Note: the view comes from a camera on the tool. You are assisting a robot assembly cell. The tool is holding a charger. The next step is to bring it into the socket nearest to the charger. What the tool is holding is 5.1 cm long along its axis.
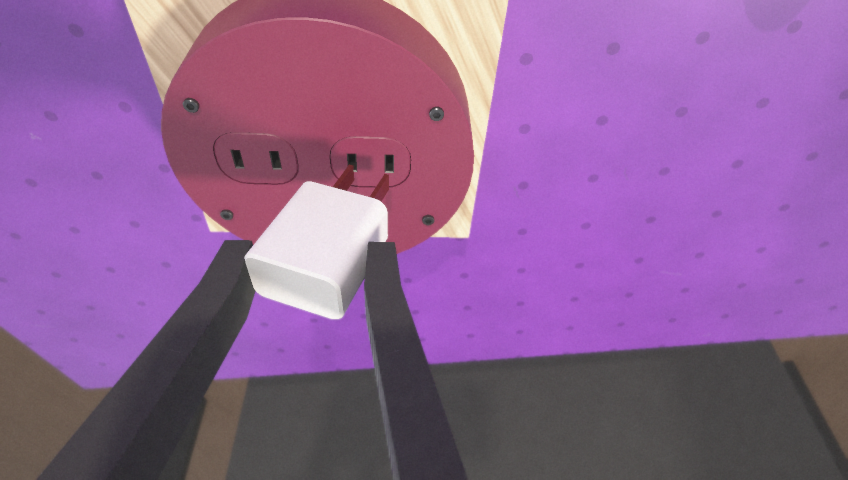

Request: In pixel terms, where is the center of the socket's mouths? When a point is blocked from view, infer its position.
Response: (370, 163)
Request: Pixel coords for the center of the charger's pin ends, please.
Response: (369, 176)
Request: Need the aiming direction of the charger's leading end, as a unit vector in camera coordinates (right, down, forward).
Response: [0.33, -0.67, 0.66]
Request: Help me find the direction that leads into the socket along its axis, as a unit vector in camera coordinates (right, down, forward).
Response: [-0.01, -0.74, 0.67]
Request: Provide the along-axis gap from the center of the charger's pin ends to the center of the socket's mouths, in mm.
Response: 6.7 mm
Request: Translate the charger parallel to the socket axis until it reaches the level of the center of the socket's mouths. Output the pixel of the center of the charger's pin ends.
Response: (370, 163)
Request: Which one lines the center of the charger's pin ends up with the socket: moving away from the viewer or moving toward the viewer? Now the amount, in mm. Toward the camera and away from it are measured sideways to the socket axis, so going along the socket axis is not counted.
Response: 0.0 mm
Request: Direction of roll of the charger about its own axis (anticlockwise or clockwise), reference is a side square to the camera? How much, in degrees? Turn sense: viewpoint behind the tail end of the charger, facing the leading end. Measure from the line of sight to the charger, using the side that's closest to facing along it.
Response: Anticlockwise, 28°
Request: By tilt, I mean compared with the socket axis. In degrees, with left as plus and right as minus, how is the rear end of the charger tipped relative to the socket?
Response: +20°
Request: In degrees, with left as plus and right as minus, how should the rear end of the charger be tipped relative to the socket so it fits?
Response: -20°
